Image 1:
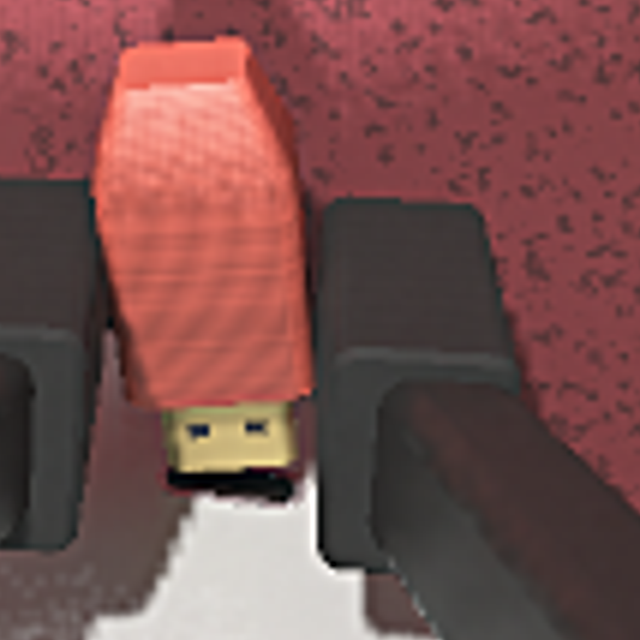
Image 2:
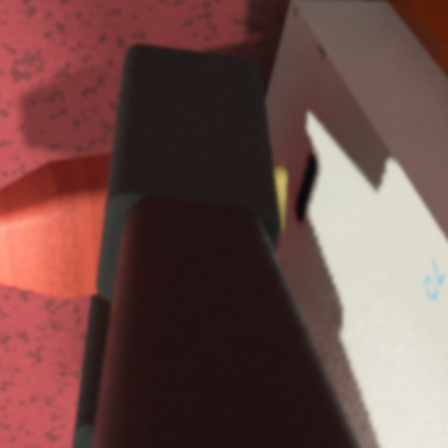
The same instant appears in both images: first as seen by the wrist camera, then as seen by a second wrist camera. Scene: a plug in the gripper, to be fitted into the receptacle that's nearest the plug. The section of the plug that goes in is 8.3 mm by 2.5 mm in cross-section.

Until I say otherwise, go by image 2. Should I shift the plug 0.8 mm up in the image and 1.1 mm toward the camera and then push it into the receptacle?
No. That move goes the wrong way. Tilt the plug's rear end 5.8° up in the image and 7.1° toward the camera, pivoting on its tip. Turn it 4.7° clockwise, as seen from its rear end. Shift the plug 0.8 mm up in the image and 1.1 mm away from the camera. Then slide it straight in.
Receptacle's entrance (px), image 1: (231, 483)
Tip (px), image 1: (233, 459)
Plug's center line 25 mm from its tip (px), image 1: (190, 119)
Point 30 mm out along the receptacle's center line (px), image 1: (257, 88)
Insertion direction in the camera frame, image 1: [-0.03, 0.85, 0.53]
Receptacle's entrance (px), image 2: (306, 187)
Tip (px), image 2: (283, 196)
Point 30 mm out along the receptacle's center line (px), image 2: (12, 198)
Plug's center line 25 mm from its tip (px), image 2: (33, 232)
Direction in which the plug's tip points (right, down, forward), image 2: [0.97, -0.10, 0.22]
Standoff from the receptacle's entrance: 3.1 mm
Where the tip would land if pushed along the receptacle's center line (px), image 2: (311, 195)
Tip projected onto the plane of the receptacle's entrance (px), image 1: (230, 496)
